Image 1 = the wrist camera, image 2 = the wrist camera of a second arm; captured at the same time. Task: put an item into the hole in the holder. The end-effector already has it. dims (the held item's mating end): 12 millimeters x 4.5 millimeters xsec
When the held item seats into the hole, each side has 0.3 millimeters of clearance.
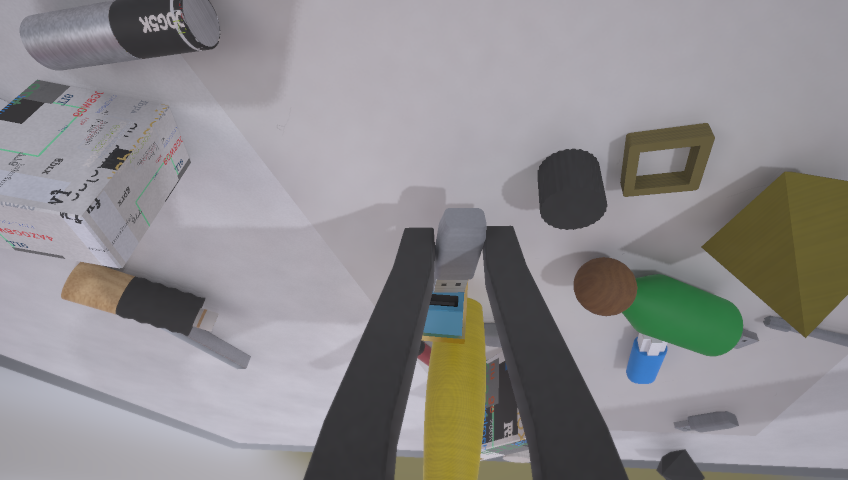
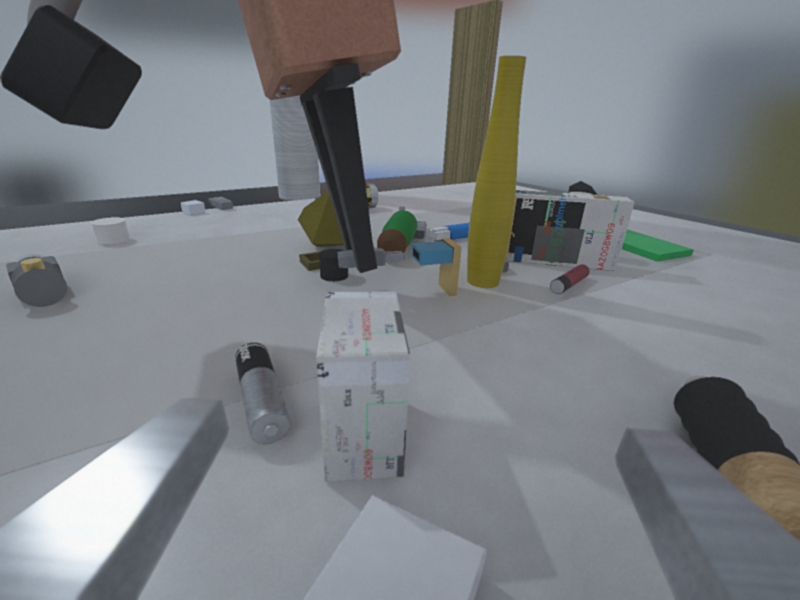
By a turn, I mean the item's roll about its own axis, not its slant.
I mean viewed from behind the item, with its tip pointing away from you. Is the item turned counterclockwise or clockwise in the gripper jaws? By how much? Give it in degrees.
counterclockwise, 6°
